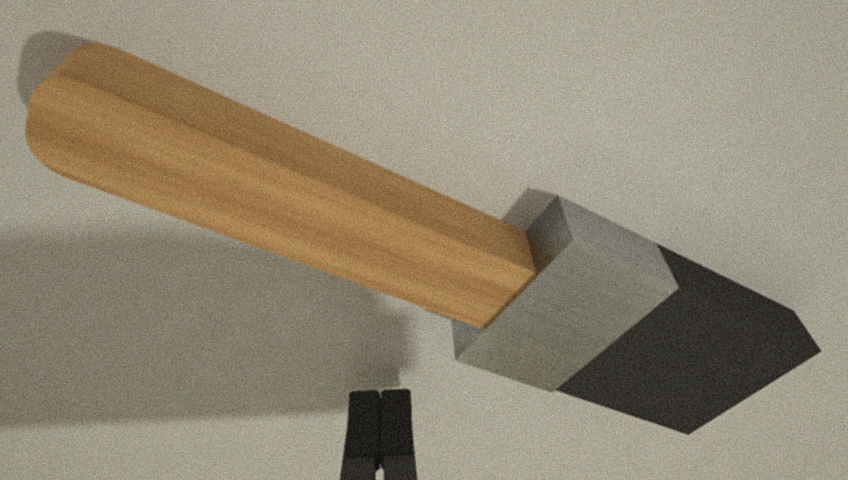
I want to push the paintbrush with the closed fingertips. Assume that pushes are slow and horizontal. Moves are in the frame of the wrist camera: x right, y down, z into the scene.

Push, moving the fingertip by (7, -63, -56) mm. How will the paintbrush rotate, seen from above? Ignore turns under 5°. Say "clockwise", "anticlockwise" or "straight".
clockwise

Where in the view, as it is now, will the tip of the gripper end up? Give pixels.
(401, 82)

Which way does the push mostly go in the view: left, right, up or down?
up
